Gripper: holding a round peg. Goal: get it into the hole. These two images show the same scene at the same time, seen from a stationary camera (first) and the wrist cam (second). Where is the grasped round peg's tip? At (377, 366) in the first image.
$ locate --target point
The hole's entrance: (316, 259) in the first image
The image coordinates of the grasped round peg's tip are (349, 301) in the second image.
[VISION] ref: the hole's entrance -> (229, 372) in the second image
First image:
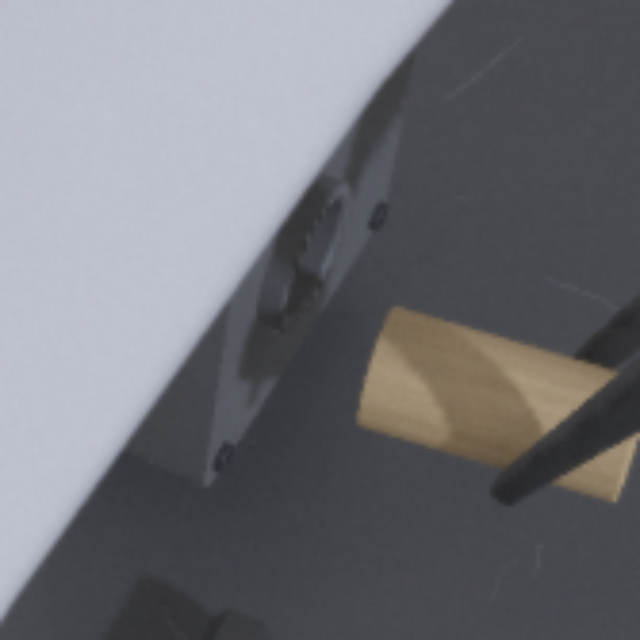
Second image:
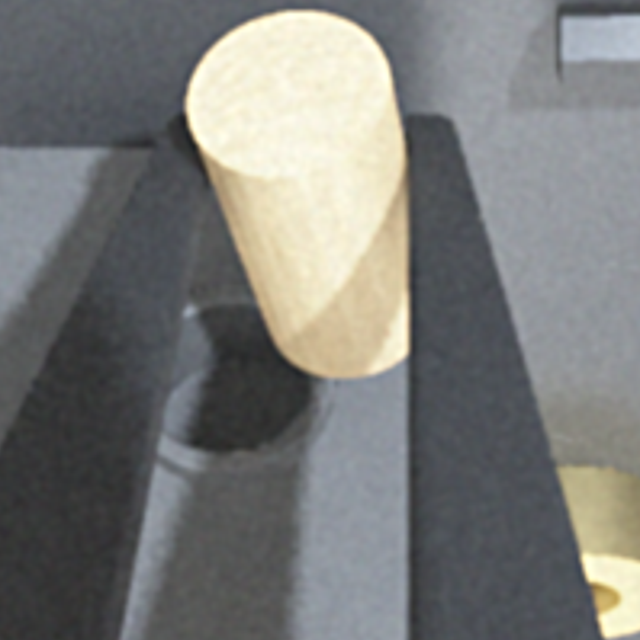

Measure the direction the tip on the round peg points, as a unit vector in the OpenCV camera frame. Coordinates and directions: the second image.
[0.10, 0.62, 0.78]
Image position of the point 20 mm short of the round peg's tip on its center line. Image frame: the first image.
(497, 401)
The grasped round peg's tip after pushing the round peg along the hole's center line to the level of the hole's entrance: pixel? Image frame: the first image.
(275, 321)
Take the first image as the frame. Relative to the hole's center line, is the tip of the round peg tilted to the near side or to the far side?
Near side
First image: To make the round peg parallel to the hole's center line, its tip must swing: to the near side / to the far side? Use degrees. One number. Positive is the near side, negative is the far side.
-2.8
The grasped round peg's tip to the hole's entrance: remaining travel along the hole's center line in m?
0.0184 m
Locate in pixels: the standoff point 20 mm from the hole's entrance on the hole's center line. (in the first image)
(426, 307)
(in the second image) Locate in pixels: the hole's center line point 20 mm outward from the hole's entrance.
(217, 289)
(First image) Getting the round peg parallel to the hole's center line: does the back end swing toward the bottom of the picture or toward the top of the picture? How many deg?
7.0° down
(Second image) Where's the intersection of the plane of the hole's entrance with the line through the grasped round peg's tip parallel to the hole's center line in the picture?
(351, 376)
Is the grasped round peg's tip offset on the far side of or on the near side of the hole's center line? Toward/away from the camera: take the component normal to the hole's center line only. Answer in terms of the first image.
Near side
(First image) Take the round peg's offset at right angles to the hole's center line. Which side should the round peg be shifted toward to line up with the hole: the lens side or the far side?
the far side
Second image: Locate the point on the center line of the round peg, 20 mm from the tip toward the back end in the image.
(324, 212)
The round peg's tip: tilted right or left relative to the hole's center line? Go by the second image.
Right
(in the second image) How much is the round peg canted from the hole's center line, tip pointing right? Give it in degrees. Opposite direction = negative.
+7.4
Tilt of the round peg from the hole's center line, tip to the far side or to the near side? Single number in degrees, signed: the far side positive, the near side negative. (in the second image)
+1.4
